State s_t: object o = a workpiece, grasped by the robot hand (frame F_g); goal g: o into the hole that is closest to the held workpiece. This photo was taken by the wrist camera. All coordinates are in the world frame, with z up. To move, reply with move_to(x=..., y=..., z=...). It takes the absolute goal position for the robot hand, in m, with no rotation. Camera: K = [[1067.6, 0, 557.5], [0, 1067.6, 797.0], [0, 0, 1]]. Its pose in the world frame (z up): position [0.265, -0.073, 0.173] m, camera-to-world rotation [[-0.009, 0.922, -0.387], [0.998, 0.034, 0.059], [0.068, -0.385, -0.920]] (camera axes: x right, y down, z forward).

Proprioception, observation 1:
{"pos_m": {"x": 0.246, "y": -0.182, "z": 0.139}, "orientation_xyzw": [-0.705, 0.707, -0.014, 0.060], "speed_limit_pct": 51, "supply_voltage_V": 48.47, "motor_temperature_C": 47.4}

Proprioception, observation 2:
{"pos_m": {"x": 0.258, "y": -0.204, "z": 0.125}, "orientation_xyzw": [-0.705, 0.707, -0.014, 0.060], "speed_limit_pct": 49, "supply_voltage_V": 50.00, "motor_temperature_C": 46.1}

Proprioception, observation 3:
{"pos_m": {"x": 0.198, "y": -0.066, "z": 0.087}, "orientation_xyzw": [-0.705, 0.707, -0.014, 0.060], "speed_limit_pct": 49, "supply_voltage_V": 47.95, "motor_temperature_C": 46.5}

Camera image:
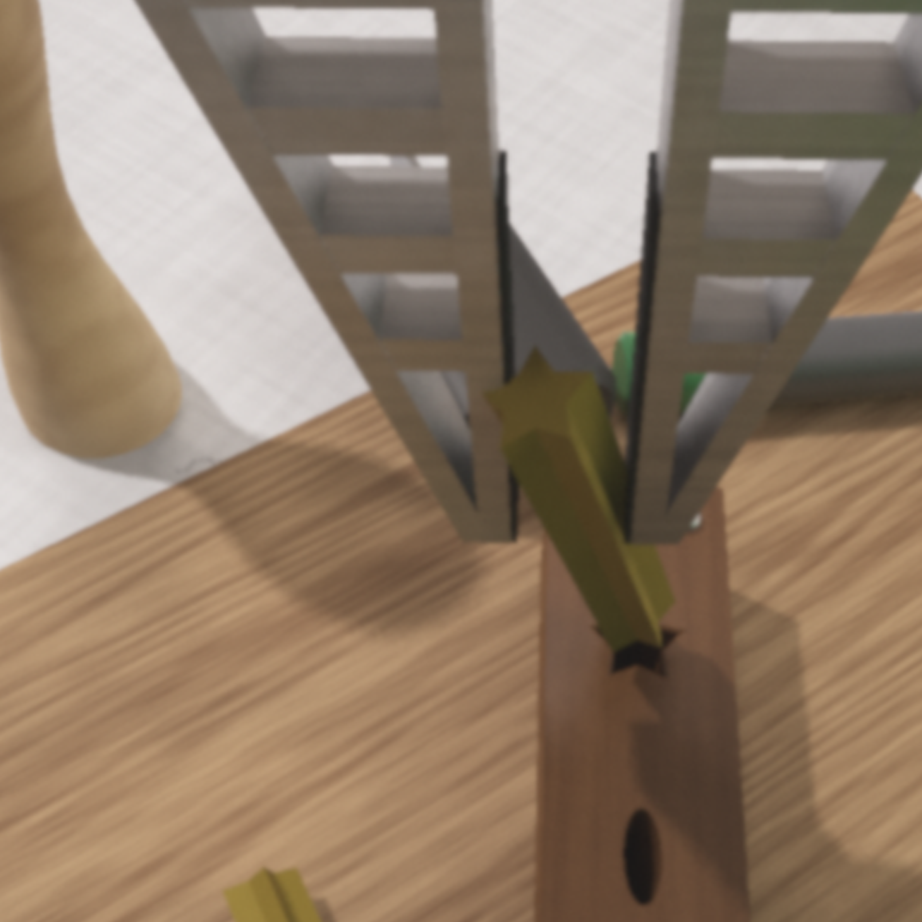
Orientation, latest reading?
[-0.705, 0.707, -0.014, 0.060]

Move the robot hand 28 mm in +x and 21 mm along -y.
move_to(x=0.226, y=-0.087, z=0.087)

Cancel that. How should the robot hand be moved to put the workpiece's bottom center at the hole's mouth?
move_to(x=0.198, y=-0.065, z=0.082)
